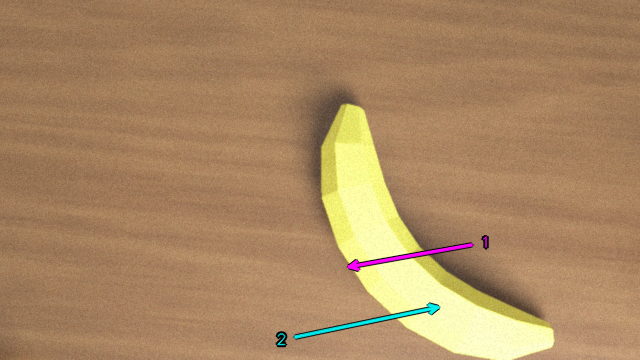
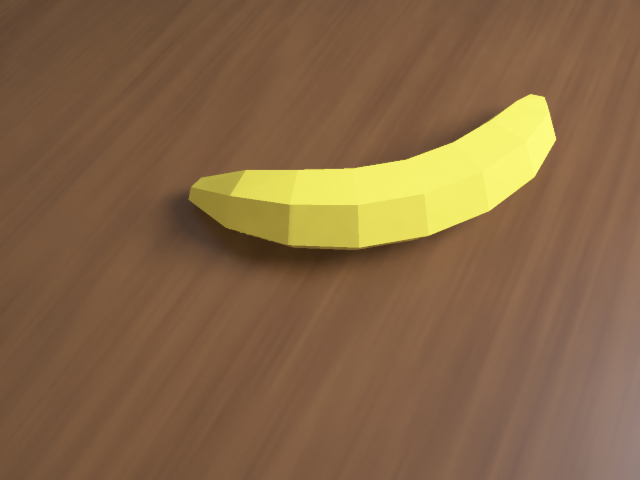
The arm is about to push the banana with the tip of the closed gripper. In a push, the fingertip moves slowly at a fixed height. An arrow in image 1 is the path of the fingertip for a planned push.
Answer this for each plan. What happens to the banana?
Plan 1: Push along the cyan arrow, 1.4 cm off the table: It slides, and turns counterclockwise by about 20° (seen from above).
